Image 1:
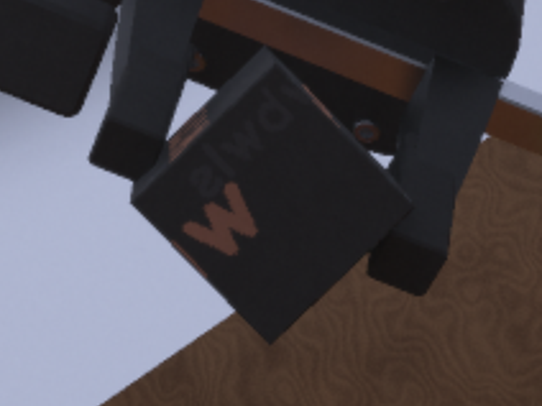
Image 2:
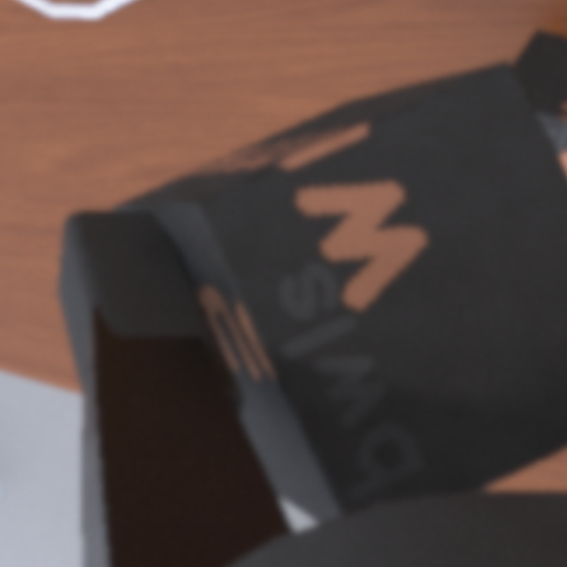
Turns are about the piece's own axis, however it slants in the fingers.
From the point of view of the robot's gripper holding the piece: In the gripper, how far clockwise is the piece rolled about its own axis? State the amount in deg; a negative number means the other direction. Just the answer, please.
-24
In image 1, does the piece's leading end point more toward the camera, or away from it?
toward
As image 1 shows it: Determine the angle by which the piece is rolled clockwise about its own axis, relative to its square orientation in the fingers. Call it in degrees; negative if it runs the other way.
24
